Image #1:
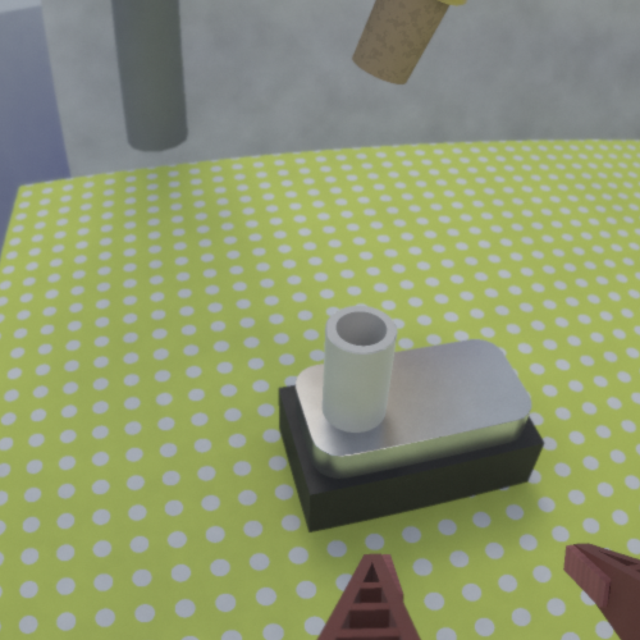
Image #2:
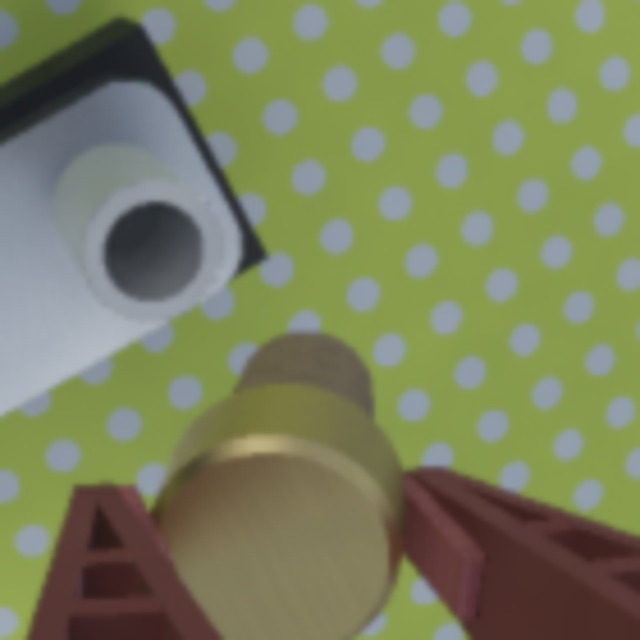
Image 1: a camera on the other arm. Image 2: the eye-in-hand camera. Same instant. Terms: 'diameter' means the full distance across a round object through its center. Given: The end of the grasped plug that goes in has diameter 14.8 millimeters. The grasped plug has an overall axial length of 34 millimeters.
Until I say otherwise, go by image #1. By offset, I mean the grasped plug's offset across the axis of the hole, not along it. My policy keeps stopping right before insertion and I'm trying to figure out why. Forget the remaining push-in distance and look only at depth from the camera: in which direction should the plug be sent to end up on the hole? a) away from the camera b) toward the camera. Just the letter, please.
a

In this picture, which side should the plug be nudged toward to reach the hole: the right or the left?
It should be nudged toward the right.

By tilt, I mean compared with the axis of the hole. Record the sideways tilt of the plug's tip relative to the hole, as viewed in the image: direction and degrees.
Left, 20.3°

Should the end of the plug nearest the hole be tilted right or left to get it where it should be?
right
